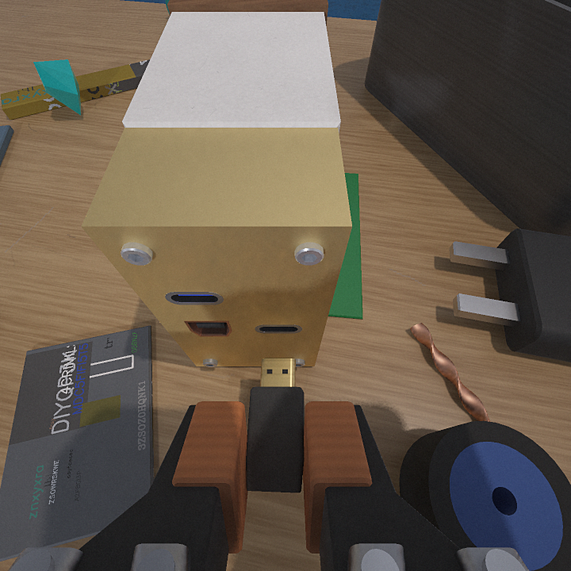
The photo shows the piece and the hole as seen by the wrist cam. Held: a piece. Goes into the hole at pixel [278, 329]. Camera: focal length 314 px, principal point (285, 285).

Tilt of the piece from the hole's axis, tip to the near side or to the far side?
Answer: near side
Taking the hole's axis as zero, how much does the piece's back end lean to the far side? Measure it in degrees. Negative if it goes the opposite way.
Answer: +3
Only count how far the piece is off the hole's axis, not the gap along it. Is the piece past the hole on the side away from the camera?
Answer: Yes
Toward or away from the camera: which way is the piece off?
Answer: Away from the camera
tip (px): (278, 358)
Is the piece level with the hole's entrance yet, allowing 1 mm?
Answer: no
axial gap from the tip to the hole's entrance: 0.0049 m
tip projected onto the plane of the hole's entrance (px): (278, 339)
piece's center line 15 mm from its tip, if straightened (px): (277, 426)
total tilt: 3°
